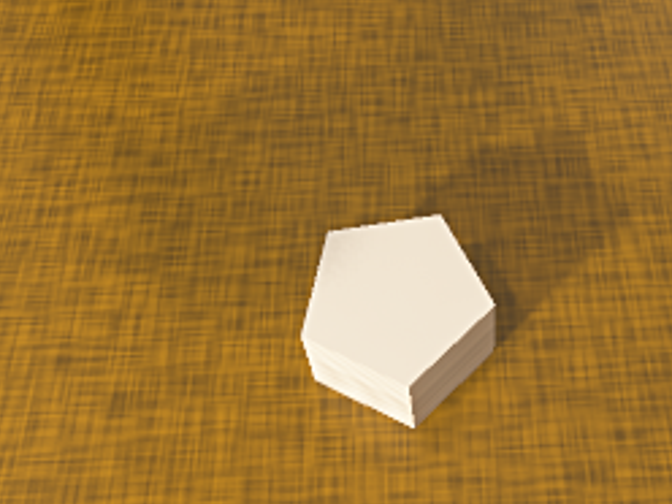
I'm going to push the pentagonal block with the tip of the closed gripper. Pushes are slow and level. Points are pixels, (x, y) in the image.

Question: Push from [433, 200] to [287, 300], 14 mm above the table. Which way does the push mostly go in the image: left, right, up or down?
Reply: left

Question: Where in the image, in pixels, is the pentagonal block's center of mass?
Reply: [398, 316]

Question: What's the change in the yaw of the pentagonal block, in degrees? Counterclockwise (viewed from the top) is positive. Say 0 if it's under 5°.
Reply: 26
